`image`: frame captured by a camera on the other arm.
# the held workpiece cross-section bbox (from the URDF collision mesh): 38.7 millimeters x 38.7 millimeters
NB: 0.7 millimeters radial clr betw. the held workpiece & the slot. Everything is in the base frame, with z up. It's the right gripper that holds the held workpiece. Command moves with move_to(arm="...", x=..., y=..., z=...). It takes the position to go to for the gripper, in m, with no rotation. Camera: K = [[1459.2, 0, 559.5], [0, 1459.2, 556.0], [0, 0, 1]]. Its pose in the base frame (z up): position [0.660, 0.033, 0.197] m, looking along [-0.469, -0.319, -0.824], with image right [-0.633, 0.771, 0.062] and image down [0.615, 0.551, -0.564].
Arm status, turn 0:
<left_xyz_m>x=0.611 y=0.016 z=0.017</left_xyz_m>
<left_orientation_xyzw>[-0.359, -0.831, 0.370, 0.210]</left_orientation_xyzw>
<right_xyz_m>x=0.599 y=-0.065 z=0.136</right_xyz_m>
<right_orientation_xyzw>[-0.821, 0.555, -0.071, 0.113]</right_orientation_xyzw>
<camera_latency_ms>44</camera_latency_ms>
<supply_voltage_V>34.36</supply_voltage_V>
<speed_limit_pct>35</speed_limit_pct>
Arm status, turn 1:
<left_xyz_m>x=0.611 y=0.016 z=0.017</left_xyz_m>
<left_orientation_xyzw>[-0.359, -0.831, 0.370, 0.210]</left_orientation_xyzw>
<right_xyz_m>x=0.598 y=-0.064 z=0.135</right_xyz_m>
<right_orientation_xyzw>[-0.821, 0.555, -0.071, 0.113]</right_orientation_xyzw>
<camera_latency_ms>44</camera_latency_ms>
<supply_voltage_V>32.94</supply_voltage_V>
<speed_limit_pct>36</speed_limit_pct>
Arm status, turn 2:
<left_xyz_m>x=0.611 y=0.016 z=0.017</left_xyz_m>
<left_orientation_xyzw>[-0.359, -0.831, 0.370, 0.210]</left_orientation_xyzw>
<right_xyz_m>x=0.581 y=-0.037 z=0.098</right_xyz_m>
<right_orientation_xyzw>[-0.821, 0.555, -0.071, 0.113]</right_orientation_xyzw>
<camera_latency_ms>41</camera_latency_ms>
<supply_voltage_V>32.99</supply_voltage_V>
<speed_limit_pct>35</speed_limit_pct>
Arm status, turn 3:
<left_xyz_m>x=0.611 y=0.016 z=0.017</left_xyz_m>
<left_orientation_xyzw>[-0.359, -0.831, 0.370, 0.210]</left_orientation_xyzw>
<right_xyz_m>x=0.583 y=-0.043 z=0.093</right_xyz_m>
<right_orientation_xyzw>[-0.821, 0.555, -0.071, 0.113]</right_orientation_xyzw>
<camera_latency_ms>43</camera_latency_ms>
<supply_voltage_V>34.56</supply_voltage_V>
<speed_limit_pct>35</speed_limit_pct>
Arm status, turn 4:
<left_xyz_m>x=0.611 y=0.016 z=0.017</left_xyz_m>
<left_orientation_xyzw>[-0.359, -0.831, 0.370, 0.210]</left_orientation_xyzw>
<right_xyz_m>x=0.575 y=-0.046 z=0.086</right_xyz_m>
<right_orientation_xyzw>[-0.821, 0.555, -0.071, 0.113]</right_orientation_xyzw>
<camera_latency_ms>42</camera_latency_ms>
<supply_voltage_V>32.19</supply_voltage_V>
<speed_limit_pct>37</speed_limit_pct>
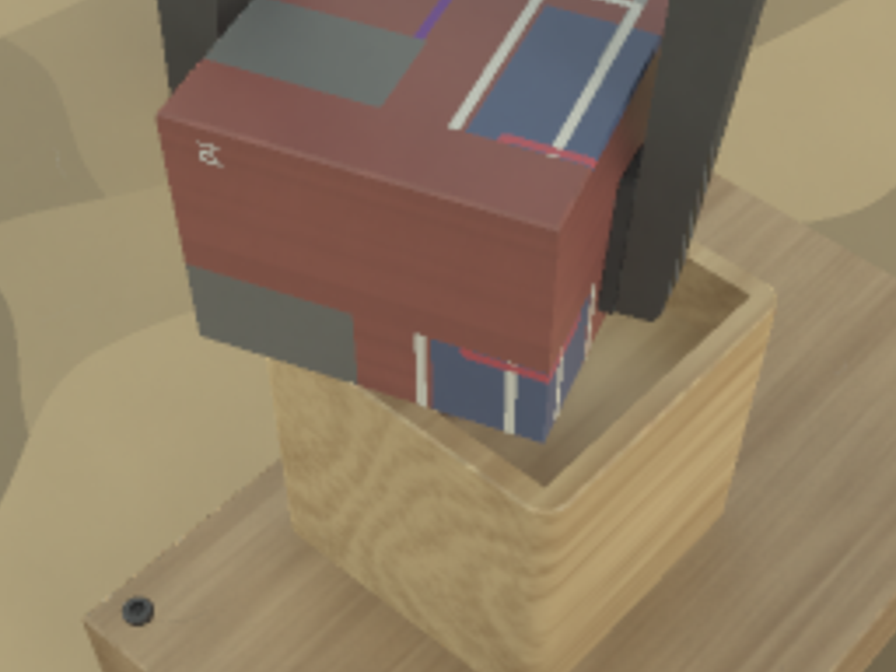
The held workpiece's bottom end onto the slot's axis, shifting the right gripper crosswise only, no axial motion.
move_to(arm="right", x=0.563, y=-0.044, z=0.086)
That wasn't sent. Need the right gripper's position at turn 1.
x=0.598 y=-0.064 z=0.135
